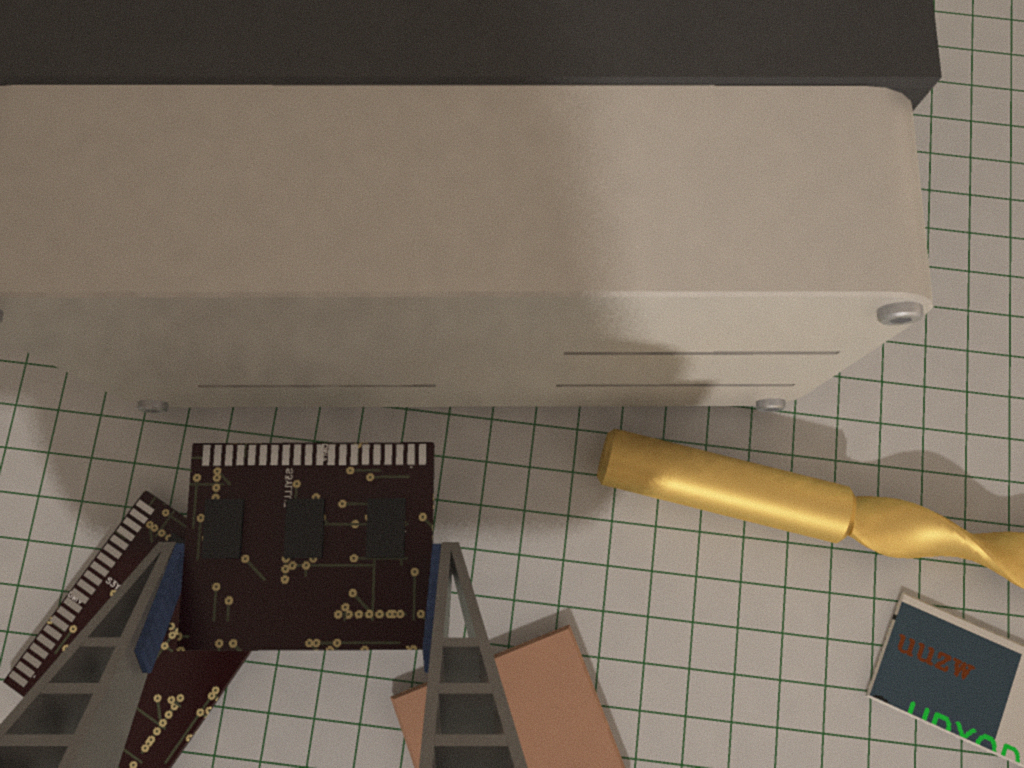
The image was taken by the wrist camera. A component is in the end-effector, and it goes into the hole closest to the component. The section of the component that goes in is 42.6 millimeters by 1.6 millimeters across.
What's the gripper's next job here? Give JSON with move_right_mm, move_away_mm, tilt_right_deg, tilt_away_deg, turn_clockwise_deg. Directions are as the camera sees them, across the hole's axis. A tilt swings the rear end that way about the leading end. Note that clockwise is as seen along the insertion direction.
{"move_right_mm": -0.1, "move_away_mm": 0.0, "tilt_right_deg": 0, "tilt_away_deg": 1, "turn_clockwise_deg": 1}
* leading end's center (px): (314, 443)
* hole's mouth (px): (316, 386)
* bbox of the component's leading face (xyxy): [193, 441, 433, 444]
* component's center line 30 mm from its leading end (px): (306, 617)
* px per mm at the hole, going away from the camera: 1.2
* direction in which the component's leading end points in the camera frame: [0.00, -0.97, 0.24]
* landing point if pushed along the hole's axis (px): (316, 386)
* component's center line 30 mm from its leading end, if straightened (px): (306, 617)
